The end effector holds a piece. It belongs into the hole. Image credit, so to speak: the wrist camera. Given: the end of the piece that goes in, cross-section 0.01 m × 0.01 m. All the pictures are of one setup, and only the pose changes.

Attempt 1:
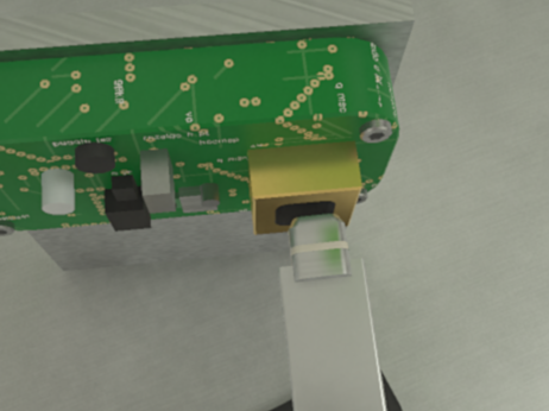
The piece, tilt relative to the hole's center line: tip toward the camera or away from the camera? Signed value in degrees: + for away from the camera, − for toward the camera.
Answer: 0
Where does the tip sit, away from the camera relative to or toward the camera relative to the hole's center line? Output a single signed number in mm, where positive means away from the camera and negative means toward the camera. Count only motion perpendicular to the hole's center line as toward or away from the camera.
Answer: -6.4
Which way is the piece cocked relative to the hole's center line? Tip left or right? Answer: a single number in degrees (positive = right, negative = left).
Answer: 0
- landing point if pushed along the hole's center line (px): (311,200)
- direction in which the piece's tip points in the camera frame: [-0.11, -0.95, 0.28]

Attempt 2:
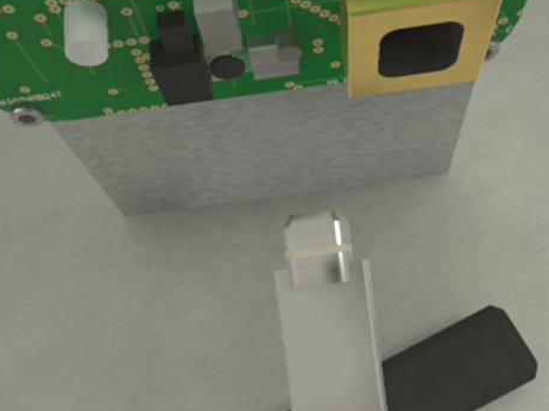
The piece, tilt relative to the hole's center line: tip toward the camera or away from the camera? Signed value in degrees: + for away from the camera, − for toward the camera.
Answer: -20
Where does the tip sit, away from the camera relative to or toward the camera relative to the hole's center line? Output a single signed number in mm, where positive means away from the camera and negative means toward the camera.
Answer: 20.9
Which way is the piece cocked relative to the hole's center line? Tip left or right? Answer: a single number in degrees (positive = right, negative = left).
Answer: 2
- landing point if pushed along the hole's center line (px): (305,145)
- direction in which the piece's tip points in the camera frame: [-0.13, -0.99, -0.03]

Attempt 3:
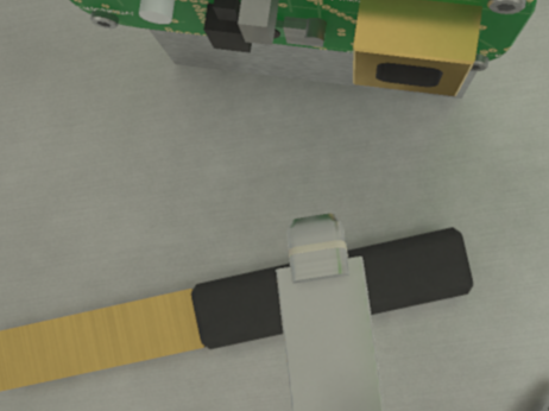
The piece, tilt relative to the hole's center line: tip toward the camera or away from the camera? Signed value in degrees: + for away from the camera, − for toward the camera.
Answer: 15
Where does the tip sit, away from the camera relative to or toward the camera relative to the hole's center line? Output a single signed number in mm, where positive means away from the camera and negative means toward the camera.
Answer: 2.9
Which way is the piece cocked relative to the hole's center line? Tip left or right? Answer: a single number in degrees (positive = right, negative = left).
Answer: -16
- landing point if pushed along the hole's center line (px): (336,71)
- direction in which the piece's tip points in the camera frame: [-0.11, -0.95, 0.28]

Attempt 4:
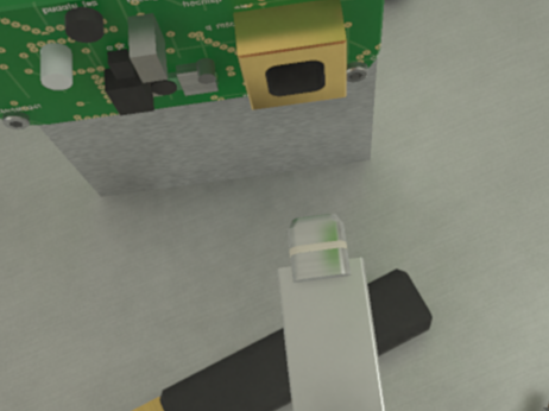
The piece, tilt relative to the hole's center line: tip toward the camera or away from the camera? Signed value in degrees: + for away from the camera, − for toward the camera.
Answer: 0
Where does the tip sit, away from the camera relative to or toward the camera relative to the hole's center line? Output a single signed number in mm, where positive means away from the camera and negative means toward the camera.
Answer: 0.0
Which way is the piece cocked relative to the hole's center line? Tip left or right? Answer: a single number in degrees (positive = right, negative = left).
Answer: 0
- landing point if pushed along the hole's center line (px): (295,79)
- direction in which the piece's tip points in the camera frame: [-0.11, -0.95, 0.28]
